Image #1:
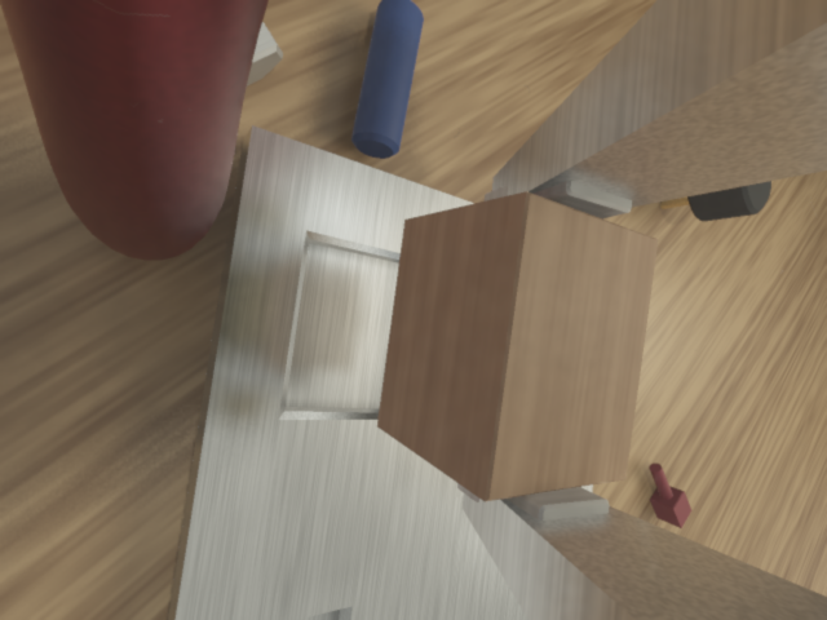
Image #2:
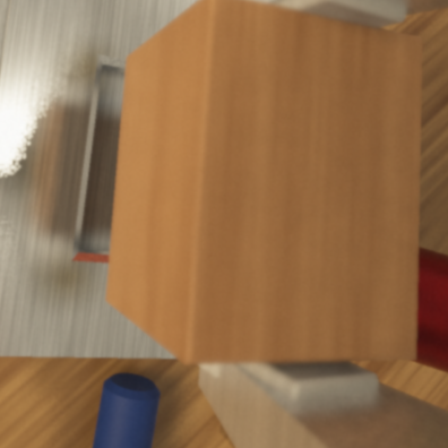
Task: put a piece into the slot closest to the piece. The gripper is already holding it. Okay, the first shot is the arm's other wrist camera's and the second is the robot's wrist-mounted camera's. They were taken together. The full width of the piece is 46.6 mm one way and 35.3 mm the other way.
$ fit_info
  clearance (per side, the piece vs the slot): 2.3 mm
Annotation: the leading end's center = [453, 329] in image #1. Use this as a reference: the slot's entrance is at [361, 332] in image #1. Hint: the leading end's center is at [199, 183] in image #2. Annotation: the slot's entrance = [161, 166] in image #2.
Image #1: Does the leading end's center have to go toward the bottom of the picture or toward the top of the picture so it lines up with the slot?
down
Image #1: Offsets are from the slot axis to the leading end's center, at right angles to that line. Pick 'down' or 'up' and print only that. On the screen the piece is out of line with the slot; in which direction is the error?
up
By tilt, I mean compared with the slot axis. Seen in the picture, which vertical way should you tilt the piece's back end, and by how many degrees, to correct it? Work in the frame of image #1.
Up, 3°
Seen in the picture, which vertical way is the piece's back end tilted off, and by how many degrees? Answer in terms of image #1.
Down, 3°
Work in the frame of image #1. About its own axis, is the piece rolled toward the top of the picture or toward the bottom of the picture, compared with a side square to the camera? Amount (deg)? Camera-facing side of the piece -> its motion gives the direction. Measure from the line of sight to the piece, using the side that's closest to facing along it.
3° down
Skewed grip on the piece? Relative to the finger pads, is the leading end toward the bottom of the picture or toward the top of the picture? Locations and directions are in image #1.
up
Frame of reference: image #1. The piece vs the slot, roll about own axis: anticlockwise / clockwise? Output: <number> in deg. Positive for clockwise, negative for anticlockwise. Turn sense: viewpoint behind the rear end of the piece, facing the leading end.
-1
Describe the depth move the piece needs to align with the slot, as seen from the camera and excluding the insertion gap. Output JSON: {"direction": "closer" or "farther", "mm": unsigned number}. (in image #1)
{"direction": "closer", "mm": 6}
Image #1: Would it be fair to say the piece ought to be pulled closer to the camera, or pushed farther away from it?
pulled
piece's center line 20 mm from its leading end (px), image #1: [510, 340]
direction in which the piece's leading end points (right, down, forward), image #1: [-0.51, -0.07, 0.86]
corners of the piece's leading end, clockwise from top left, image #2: [127, 59], [278, 85], [267, 301], [107, 297]
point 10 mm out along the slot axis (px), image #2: [175, 166]
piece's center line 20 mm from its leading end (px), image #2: [251, 183]
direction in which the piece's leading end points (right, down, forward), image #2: [-0.32, 0.08, 0.94]
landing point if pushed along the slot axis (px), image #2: [139, 177]
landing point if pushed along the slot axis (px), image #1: [379, 322]
